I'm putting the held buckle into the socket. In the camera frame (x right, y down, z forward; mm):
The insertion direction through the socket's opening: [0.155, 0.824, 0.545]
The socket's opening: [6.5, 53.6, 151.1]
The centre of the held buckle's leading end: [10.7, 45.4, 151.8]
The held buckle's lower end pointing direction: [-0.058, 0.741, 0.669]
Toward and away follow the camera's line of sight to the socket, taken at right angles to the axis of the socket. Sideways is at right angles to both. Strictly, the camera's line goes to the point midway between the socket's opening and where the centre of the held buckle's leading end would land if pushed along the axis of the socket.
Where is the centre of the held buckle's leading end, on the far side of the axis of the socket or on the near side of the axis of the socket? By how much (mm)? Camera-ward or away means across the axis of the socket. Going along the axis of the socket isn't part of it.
Far side, 5 mm

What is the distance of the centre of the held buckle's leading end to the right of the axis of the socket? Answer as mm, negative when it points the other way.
6

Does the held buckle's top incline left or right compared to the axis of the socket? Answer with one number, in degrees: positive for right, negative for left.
11

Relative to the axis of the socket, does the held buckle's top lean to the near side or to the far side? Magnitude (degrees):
Near side, 10°
